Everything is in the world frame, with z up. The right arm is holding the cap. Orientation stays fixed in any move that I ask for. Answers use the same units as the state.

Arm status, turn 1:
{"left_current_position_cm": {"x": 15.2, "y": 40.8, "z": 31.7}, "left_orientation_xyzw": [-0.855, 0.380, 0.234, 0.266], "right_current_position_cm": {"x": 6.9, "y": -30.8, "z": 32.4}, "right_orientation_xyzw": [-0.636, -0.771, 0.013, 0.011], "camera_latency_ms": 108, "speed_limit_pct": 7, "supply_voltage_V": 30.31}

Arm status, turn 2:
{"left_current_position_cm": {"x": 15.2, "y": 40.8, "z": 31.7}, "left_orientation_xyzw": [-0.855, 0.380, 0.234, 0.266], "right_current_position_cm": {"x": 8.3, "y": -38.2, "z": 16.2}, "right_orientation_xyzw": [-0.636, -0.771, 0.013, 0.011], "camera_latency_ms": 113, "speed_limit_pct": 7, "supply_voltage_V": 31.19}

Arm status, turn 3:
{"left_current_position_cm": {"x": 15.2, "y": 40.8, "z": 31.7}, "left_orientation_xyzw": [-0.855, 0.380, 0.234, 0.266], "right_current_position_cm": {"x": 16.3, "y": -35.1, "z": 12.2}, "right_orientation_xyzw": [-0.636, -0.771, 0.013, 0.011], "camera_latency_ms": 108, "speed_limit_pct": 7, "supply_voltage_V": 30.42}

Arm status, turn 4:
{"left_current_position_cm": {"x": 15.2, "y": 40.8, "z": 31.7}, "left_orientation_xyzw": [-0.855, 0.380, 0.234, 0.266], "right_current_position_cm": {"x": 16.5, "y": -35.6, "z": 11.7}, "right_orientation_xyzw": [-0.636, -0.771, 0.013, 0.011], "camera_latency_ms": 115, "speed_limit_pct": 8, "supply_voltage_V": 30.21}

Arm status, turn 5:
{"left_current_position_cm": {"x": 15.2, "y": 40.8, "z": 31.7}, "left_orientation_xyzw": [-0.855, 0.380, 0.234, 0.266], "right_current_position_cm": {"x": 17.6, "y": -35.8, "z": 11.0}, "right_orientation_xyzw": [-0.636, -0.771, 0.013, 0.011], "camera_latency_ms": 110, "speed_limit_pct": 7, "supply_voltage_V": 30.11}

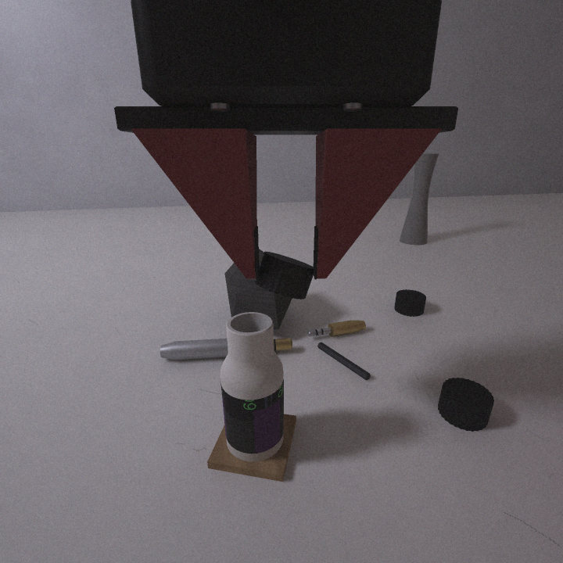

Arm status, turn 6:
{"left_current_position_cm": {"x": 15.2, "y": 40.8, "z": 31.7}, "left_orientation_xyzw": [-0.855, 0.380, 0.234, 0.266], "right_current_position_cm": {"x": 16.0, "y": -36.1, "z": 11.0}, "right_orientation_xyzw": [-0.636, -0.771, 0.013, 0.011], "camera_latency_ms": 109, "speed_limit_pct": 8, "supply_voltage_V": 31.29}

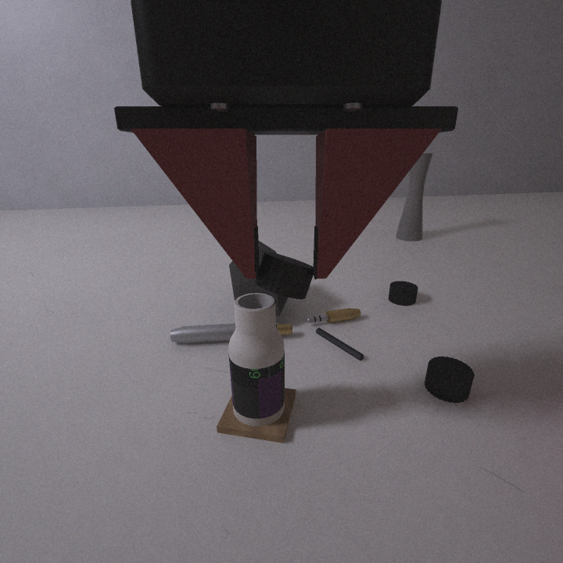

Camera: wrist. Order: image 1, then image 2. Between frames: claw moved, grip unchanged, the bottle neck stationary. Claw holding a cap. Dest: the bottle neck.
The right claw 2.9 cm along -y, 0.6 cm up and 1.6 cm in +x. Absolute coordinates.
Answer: {"x": 17.6, "y": -39.0, "z": 11.6}
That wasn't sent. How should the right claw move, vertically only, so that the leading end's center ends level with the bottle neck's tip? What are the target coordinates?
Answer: {"x": 16.0, "y": -36.1, "z": 10.5}
